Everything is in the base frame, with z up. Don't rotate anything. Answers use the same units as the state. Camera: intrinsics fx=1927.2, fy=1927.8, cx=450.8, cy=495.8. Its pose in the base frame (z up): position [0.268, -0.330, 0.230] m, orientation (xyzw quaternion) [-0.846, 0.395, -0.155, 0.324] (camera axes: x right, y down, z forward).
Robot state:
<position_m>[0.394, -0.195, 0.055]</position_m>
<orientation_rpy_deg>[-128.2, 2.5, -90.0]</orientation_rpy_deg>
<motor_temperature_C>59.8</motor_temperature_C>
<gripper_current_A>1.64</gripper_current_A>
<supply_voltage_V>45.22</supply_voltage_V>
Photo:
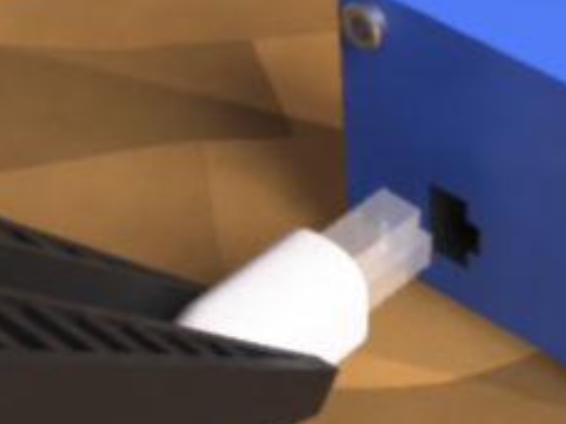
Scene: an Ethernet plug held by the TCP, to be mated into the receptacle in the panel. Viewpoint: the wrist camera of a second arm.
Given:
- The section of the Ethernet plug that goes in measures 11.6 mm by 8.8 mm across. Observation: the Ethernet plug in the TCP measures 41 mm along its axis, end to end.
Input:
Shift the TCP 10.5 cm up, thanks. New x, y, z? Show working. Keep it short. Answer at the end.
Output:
Now at [0.394, -0.195, 0.055]
Move by [0.000, 0.000, 0.105]
x: 0.394 + 0.000 = 0.394
y: -0.195 + 0.000 = -0.195
z: 0.055 + 0.105 = 0.160
Answer: [0.394, -0.195, 0.160]
